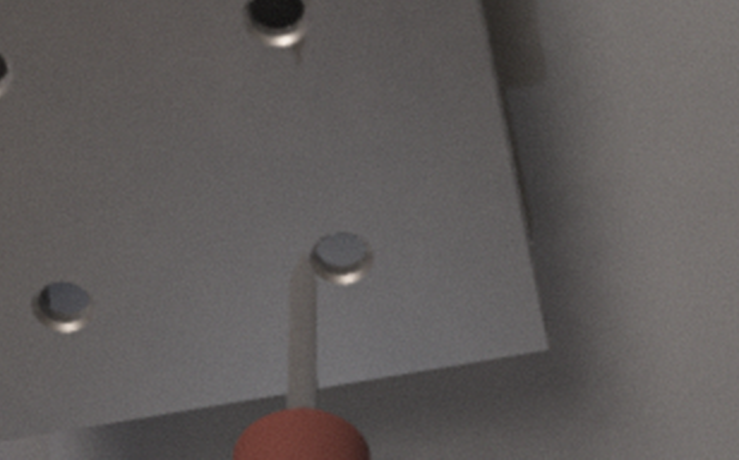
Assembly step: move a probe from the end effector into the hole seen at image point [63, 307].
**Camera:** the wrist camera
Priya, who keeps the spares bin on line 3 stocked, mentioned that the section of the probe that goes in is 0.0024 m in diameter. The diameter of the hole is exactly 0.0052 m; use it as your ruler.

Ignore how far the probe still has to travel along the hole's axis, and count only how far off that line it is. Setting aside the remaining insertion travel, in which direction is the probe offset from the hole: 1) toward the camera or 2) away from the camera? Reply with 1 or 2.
1
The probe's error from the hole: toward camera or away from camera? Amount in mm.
Toward camera, 17.5 mm.
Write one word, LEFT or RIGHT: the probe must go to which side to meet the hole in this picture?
LEFT
